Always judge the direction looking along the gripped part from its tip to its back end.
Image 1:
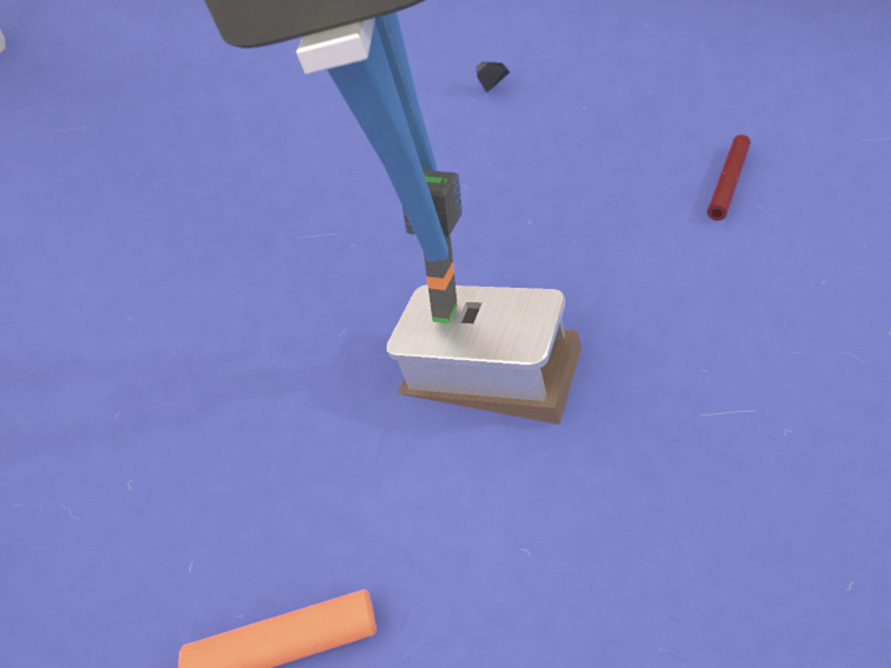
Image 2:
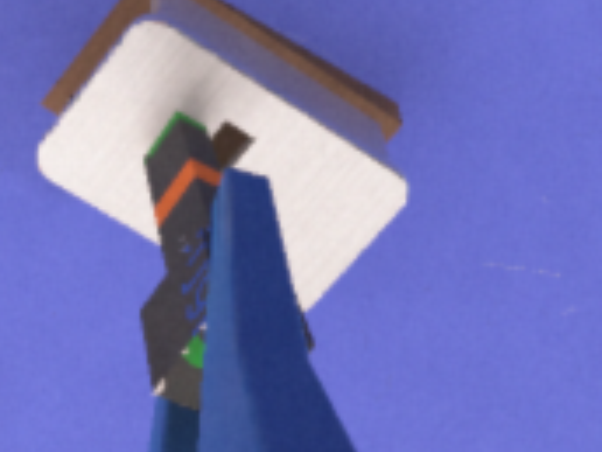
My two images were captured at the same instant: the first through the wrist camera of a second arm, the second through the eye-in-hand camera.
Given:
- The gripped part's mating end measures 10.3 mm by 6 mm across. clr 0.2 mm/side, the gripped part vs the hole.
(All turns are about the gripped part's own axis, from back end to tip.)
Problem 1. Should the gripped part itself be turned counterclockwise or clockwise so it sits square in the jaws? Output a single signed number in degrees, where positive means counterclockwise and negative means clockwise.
-18
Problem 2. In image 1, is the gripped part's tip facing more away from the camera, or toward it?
away
